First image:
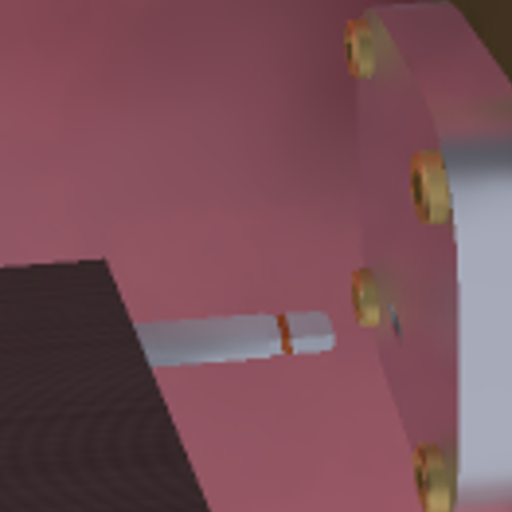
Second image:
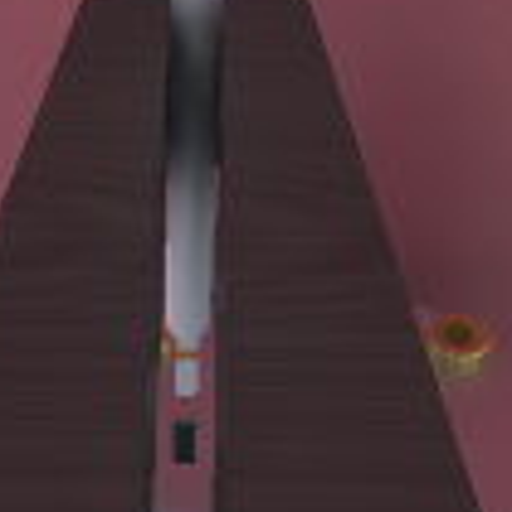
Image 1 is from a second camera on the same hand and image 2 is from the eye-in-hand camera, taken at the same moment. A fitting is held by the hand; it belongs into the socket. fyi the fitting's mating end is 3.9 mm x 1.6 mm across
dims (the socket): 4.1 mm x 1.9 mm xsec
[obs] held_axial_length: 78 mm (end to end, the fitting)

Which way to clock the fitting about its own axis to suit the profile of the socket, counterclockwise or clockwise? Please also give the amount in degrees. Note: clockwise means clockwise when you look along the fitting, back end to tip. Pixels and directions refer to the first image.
Unclear from this view: probably between 15.0° clockwise and 13.0° counterclockwise. A closer look or another angle would help.

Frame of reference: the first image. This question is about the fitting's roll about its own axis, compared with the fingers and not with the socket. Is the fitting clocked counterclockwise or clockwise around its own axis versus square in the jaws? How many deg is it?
Unclear from this view: somewhere between 4.0° clockwise and 24.0° counterclockwise. I'd look again from closer, or from another side.

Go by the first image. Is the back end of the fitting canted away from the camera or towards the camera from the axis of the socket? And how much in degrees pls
0.0°
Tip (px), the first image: [331, 330]
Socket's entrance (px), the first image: [395, 325]
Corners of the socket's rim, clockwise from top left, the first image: [390, 303], [400, 329], [400, 347], [390, 320]
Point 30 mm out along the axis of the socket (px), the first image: [73, 351]
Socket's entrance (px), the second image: [184, 439]
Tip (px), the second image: [186, 380]
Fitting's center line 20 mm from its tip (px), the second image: [191, 171]
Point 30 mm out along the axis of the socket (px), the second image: [192, 126]
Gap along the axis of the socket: 0.0060 m
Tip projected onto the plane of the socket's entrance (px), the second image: [184, 439]
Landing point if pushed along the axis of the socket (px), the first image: [395, 325]
